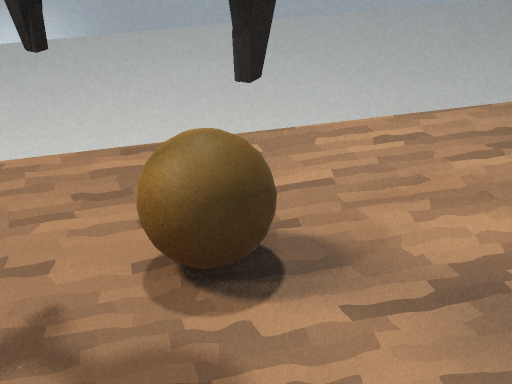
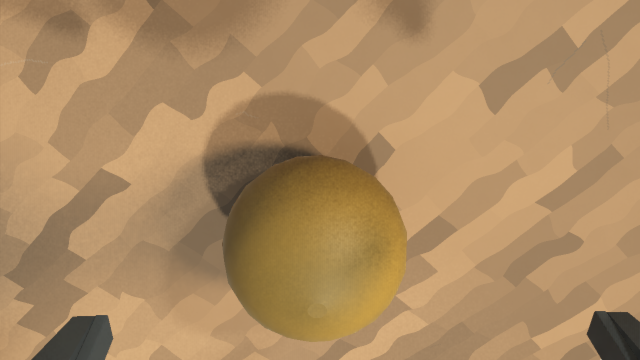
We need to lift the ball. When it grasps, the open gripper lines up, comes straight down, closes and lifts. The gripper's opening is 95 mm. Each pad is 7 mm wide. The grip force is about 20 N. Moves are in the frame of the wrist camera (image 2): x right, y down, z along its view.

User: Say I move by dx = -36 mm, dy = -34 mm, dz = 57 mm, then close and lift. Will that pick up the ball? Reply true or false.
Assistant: false

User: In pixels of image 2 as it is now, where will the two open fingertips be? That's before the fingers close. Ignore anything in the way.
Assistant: (63, 162) and (380, 162)

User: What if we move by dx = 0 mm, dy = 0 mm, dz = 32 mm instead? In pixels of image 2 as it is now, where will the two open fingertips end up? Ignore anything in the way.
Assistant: (158, 290) and (529, 288)

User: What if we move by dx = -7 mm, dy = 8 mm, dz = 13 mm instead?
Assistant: (104, 348) and (531, 344)

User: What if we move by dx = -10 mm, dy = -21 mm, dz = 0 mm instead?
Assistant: (62, 218) and (541, 217)

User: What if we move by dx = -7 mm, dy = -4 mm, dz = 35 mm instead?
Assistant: (135, 274) and (498, 272)

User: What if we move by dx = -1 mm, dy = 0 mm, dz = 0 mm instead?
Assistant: (107, 327) and (585, 323)
